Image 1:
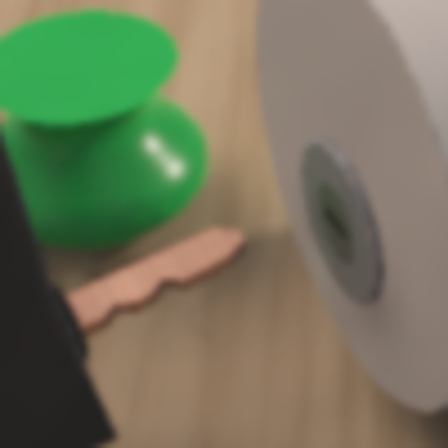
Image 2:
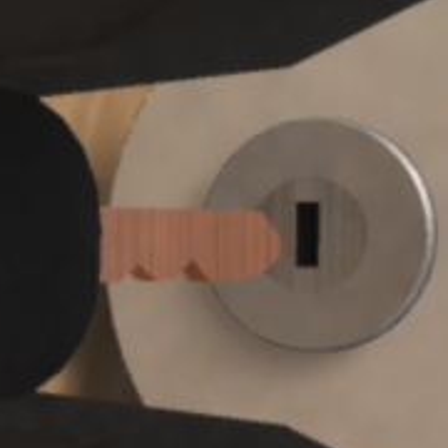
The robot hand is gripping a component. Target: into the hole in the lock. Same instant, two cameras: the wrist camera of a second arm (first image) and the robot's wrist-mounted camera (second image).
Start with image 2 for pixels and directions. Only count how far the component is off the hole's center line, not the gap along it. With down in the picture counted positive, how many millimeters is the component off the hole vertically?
1.3 mm

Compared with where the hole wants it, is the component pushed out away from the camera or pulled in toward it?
Pulled in

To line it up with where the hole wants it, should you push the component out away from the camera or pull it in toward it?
Push out

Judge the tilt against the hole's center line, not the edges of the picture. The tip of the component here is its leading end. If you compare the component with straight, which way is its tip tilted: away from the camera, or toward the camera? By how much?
Toward the camera, 9 degrees

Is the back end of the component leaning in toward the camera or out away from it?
away

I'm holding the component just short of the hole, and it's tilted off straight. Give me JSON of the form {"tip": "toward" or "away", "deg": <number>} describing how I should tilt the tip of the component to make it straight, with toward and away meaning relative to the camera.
{"tip": "away", "deg": 9}
